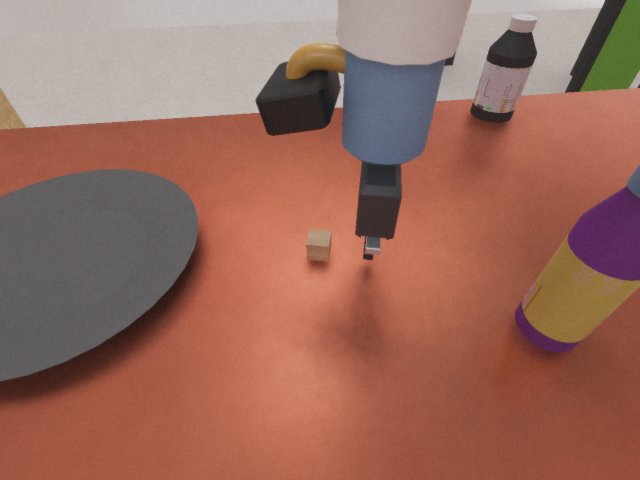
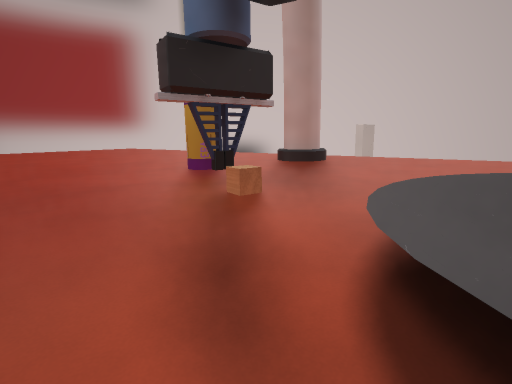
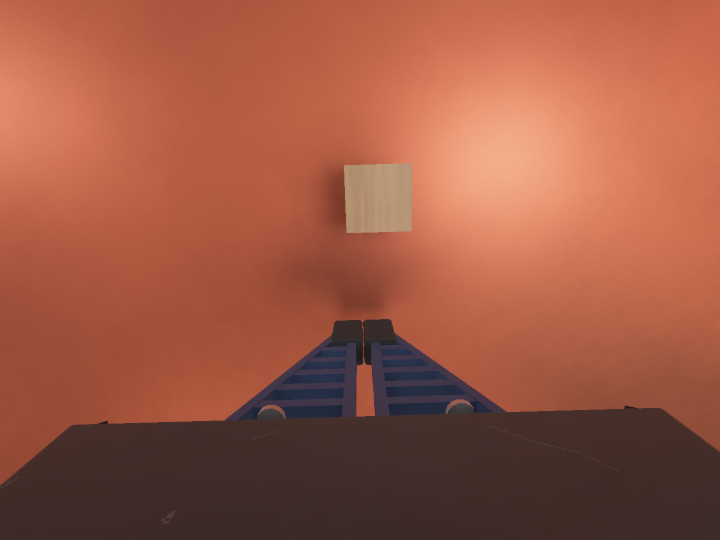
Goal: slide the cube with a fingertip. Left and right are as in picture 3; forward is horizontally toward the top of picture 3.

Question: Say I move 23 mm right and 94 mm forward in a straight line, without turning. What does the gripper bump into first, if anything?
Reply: The cube
